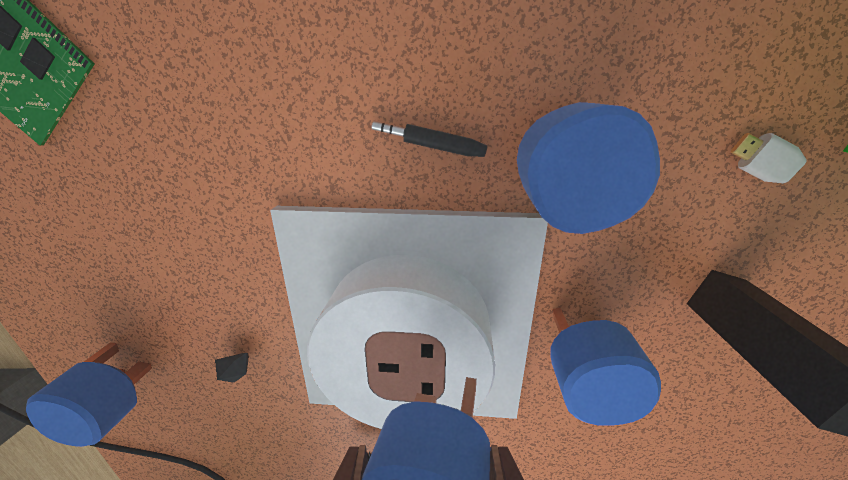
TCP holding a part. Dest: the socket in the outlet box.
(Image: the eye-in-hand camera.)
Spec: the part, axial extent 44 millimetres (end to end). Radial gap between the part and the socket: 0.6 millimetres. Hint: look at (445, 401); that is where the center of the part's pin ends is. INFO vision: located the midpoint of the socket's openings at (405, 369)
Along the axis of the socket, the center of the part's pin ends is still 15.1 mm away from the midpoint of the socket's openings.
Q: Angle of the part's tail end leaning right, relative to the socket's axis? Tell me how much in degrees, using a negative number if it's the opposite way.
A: -8
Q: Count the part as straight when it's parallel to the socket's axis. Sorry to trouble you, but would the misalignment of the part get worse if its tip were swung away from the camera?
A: Yes
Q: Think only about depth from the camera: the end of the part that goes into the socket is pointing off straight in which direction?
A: Away from the camera
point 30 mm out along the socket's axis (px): (393, 432)
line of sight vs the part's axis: 47°
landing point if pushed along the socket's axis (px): (446, 371)
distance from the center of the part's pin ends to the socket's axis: 18.1 mm
